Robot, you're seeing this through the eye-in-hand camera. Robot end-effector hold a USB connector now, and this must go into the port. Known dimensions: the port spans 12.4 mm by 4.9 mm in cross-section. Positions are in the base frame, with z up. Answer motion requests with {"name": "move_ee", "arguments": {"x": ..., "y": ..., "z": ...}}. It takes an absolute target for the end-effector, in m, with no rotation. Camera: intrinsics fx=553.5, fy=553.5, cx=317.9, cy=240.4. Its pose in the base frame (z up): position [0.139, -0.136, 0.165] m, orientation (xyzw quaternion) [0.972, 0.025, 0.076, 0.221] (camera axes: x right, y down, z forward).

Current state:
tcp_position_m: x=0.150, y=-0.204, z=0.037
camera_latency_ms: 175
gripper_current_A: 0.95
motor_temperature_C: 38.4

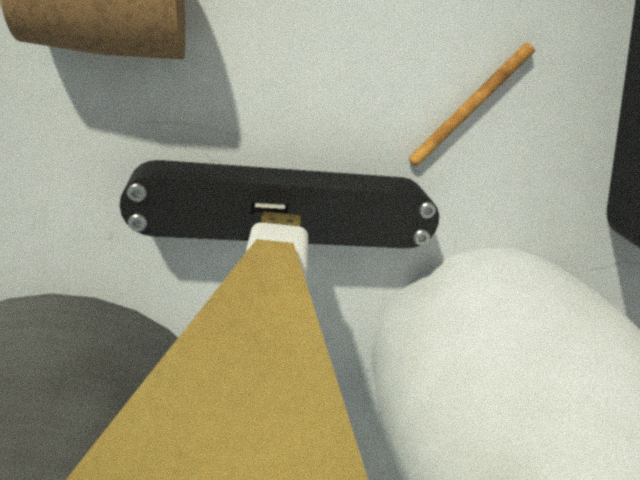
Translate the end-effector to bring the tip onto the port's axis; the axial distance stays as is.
{"name": "move_ee", "arguments": {"x": 0.147, "y": -0.204, "z": 0.037}}
